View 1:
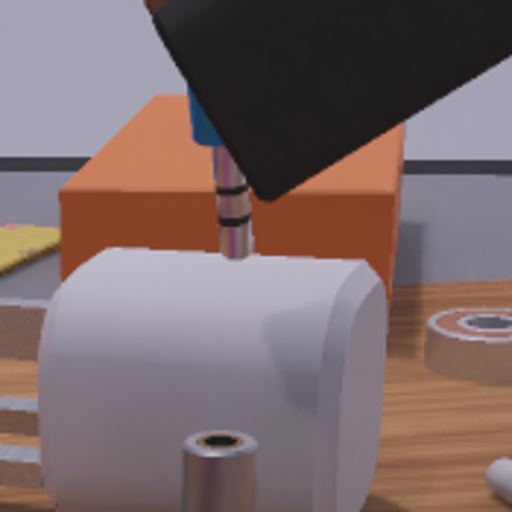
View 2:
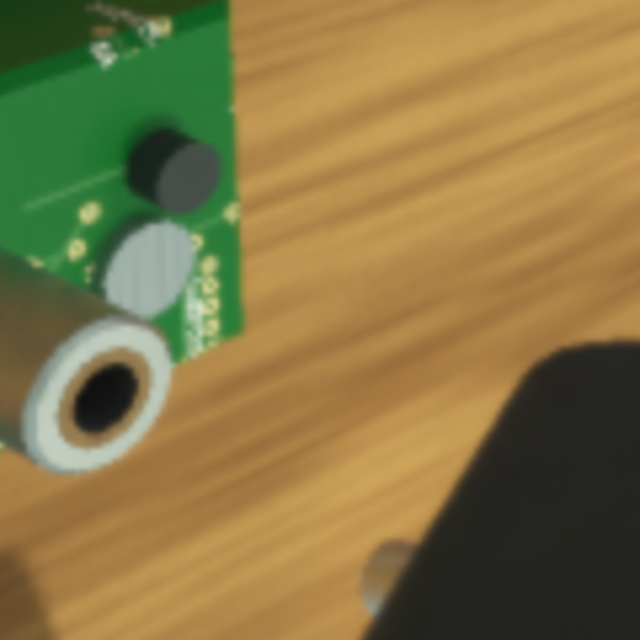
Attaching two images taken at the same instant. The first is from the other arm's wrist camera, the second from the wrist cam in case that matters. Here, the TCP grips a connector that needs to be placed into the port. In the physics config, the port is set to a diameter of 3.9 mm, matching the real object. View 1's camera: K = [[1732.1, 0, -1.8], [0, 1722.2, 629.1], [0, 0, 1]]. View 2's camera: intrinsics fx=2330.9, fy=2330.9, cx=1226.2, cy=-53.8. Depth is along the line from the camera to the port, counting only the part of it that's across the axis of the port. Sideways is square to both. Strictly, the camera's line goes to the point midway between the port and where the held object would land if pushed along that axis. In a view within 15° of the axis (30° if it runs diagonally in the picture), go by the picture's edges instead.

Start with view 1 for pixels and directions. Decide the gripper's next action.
Tilt the connector's back end 6° right and 12° farther from the camera, pivoting on its tip. Shift the connector 1.5 mm left and 0.6 mm closer to the camera. Then guide it straight in.
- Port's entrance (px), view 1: x=220, y=441
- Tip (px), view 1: x=237, y=255
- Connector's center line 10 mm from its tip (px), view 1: x=229, y=169
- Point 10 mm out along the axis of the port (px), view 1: x=222, y=357
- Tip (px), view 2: x=377, y=574
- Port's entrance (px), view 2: x=104, y=398
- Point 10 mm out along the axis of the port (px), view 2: x=238, y=468
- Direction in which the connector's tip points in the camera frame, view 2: [-0.94, -0.05, 0.34]
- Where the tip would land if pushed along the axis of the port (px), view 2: x=77, y=414
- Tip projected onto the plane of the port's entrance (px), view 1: x=233, y=440
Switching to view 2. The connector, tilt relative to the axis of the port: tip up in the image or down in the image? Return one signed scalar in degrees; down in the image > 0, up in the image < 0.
14
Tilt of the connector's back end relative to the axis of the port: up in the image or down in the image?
Up
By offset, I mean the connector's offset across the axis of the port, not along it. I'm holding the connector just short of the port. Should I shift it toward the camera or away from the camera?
I should shift it away from the camera.
